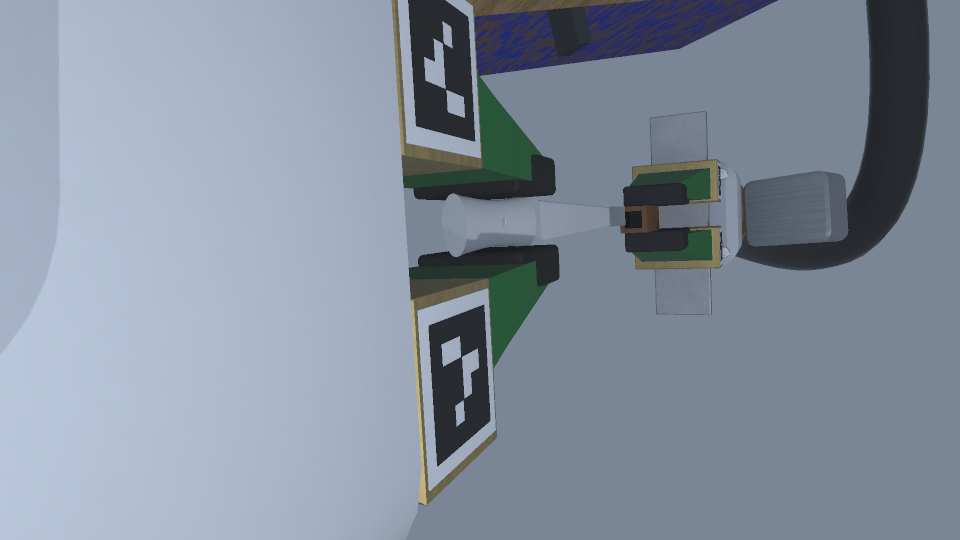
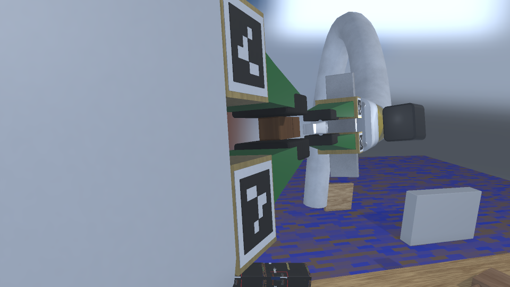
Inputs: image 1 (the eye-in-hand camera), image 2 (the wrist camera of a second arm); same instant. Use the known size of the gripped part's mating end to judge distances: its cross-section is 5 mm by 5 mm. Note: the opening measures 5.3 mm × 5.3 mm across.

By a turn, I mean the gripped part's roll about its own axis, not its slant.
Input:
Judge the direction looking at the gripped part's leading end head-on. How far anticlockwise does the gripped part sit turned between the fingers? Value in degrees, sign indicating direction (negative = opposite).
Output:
0
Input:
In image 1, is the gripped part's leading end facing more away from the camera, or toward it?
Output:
away
